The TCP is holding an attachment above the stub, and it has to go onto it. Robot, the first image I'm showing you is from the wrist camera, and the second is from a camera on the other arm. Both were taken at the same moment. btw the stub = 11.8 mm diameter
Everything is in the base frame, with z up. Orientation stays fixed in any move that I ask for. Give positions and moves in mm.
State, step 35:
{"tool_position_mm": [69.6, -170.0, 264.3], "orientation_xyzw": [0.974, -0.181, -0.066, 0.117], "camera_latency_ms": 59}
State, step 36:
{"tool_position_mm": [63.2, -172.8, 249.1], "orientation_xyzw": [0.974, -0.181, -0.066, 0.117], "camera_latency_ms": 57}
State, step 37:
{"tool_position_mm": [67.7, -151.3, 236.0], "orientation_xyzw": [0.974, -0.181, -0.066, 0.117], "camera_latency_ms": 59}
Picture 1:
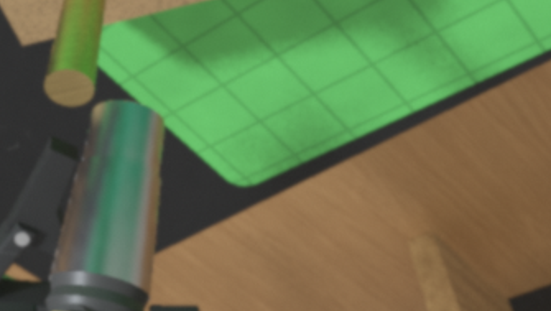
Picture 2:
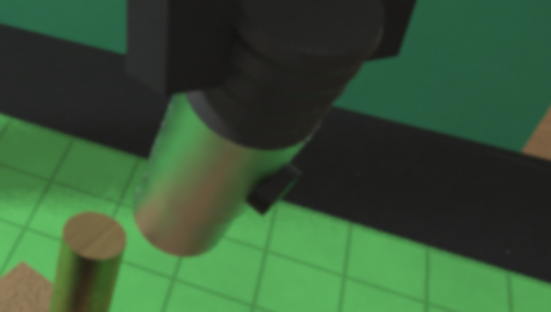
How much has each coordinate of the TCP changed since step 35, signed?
[-1.9, 18.7, -28.3]
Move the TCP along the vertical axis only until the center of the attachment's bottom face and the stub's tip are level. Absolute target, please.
[67.7, -151.3, 231.9]
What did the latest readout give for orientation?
[0.974, -0.181, -0.066, 0.117]
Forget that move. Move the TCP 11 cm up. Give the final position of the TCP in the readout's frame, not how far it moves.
[67.7, -151.3, 346.0]
